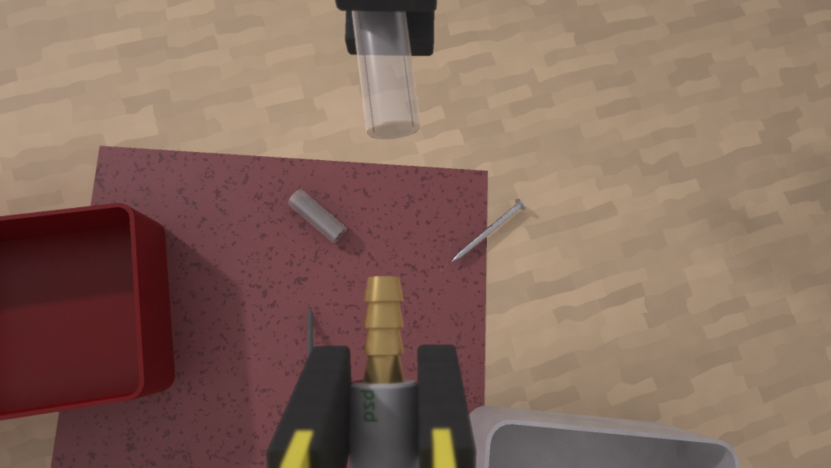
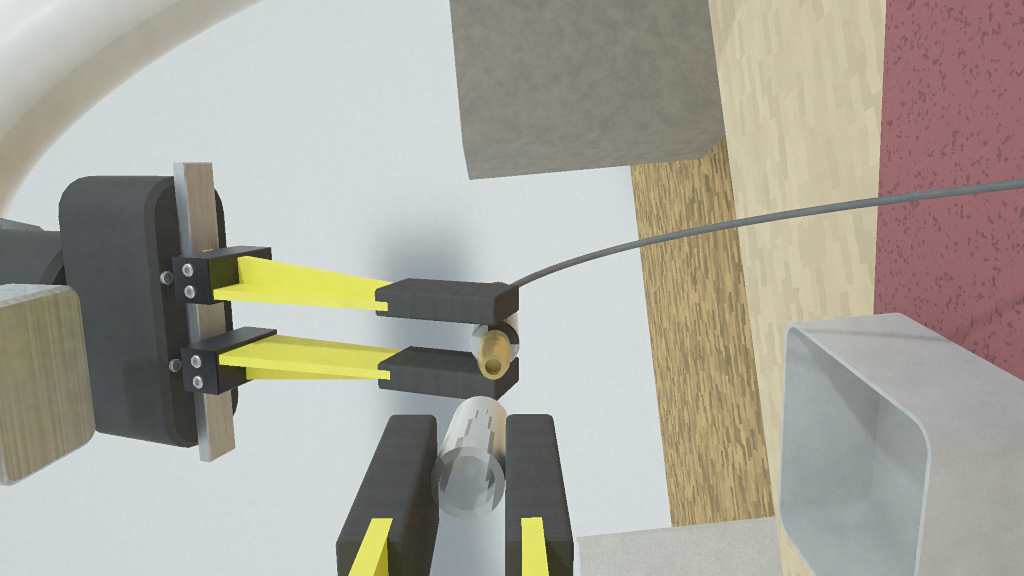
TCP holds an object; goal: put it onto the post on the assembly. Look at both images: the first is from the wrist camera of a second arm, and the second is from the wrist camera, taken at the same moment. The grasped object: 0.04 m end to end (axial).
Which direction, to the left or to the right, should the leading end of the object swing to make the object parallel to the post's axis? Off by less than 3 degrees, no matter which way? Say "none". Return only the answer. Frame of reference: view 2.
none

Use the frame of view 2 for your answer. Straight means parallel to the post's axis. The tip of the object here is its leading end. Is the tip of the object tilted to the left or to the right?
The tip is tilted to the right.

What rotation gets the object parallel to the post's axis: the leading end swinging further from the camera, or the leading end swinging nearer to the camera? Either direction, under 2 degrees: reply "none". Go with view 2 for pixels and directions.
nearer

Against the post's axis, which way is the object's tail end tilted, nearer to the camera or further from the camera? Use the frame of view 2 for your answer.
nearer

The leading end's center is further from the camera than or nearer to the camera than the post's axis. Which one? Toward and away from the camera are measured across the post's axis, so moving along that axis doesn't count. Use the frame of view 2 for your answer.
further

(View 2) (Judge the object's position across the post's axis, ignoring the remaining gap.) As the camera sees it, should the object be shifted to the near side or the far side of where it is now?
the near side
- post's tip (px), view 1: (383, 277)
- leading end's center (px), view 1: (393, 130)
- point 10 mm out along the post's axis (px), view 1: (383, 237)
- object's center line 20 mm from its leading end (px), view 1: (384, 56)
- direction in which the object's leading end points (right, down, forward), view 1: [0.13, 0.98, -0.13]
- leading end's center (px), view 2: (480, 423)
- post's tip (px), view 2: (493, 366)
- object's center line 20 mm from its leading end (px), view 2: (475, 449)
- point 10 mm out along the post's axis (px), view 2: (492, 377)
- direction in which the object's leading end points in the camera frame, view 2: [0.02, -0.07, 1.00]
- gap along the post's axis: 36.9 mm
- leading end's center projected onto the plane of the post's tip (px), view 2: (485, 376)
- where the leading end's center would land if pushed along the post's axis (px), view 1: (394, 276)
